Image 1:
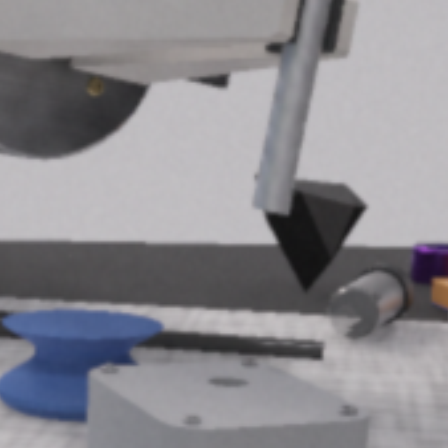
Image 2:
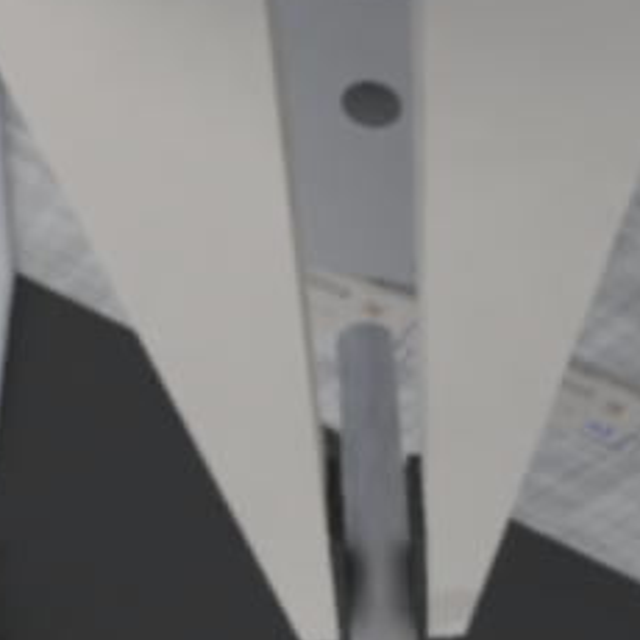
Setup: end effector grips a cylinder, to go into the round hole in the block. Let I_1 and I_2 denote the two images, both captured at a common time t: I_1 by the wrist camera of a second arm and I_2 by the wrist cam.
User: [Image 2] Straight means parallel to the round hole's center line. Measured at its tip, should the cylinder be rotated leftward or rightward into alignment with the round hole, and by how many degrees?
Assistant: Rightward, 10°
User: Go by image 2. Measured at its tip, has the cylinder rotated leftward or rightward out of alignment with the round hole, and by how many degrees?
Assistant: Leftward, 10°
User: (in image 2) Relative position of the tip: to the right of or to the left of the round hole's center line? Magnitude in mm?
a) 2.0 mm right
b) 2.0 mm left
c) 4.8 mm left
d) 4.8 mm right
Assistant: d
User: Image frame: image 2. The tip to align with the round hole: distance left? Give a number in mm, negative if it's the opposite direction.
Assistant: 4.8
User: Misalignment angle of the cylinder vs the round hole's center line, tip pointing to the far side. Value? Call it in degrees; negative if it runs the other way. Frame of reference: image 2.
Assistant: 3
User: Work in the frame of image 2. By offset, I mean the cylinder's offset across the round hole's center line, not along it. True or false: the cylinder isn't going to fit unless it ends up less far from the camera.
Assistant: True
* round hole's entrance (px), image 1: [228, 382]
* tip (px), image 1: [269, 211]
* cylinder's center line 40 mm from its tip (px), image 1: [307, 18]
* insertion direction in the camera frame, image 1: [-0.03, 0.96, 0.27]
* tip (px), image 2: [365, 340]
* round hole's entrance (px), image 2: [371, 104]
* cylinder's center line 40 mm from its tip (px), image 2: [380, 586]
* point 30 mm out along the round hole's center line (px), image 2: [343, 260]
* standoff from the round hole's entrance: 38.1 mm
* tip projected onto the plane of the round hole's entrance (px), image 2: [398, 141]
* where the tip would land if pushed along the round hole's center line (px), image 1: [259, 387]
